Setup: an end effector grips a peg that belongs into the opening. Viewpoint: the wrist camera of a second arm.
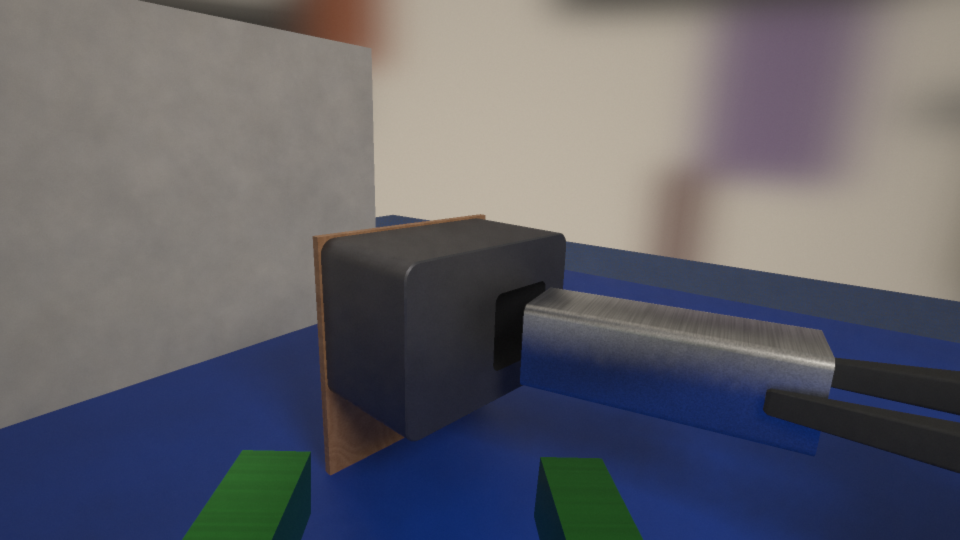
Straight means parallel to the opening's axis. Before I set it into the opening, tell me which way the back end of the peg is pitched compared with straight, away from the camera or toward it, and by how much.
Away from the camera by 15°

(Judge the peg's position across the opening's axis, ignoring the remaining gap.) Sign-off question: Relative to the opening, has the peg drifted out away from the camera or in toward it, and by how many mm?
In toward the camera, 2.0 mm

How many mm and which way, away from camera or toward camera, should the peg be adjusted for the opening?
2.0 mm away from the camera.

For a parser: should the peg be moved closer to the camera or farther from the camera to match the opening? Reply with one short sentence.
It should be moved farther from the camera.

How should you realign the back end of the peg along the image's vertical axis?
Tilt it down

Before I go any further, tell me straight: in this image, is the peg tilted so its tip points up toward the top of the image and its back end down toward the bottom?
No

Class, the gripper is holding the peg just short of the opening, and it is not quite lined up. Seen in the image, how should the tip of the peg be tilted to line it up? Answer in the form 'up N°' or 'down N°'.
up 7°

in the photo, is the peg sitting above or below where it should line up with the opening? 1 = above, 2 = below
2

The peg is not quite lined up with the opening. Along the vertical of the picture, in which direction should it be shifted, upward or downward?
Upward
